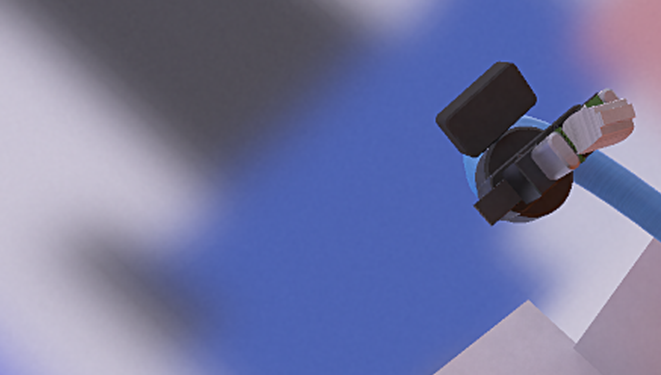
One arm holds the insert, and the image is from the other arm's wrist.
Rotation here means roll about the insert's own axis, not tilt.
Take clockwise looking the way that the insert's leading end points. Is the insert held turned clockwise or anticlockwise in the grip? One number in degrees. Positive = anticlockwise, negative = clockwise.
22.7
